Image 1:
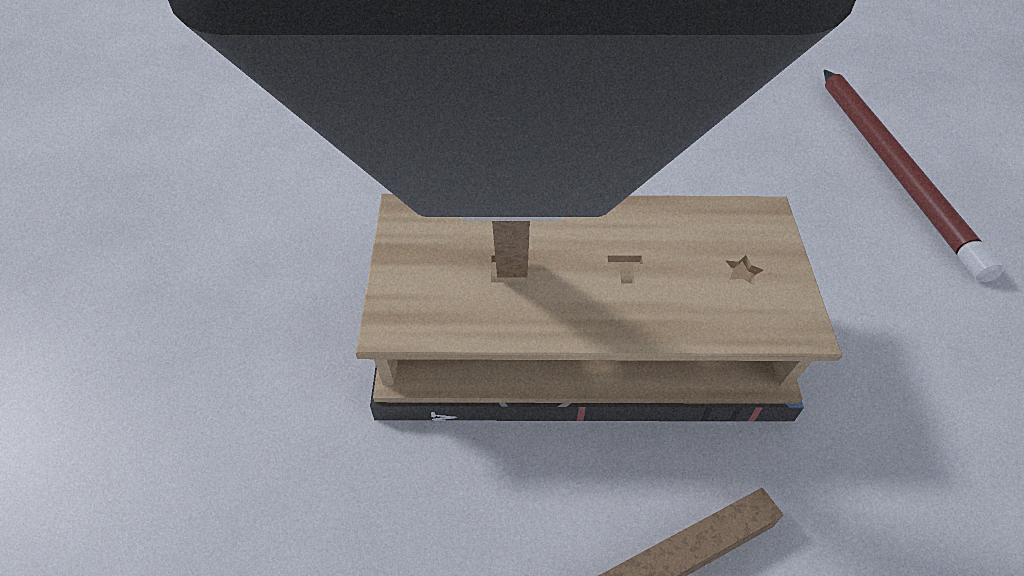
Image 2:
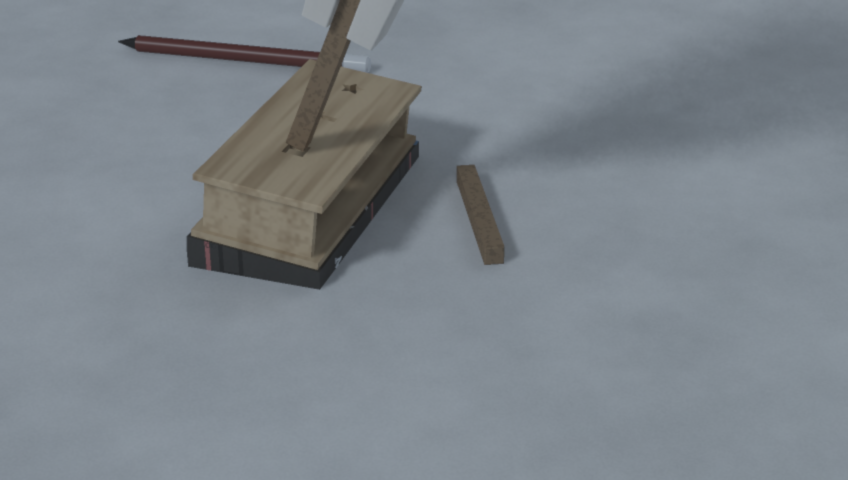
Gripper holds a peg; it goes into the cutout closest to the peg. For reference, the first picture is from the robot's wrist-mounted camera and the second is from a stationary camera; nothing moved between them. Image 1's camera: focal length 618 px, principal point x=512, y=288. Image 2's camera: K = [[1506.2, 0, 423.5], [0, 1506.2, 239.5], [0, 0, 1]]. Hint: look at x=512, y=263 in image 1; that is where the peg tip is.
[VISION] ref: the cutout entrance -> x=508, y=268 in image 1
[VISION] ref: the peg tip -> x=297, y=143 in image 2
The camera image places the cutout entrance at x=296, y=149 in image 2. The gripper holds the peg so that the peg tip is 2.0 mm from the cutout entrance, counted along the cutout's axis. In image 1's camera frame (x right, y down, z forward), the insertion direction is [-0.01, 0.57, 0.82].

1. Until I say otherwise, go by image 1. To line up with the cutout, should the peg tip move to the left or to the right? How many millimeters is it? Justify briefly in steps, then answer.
Leading end at x=512, y=263, cutout at x=508, y=268
Gap along the axis ≈ 2.0 mm
Pushed straight in, it lands at x=512, y=269
Its miss has a component of 3.9 px to the right
Scale that way ≈ 4.19 px/mm
Offset = 3.9 / 4.19 = 0.9 mm
Answer: Left, 0.9 mm
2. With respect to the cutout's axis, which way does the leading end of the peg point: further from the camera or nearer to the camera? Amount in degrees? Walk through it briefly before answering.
If it were straight, the peg would be seen about 37° from end-on
It's seen about 22° from end-on
Its rear end leans 37 - 22 = 15° nearer to the camera, so its leading end points further from the camera
Answer: Further, 15°
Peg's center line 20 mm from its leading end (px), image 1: x=511, y=228
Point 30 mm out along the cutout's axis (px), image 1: x=509, y=178
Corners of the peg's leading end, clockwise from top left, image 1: x=497, y=250, x=527, y=249, x=527, y=277, x=497, y=277
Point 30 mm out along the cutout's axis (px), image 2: x=301, y=73
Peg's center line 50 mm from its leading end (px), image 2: x=342, y=28
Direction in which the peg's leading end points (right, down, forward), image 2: [-0.35, 0.74, 0.57]
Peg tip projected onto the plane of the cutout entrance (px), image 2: x=297, y=148
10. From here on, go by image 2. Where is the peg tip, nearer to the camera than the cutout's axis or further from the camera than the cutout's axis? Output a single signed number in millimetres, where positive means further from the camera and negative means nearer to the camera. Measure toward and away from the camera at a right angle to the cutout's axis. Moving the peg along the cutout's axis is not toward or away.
+0.8
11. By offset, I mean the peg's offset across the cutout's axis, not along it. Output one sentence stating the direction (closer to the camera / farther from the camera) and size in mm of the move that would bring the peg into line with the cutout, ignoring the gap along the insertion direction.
Move it 0.8 mm closer to the camera.
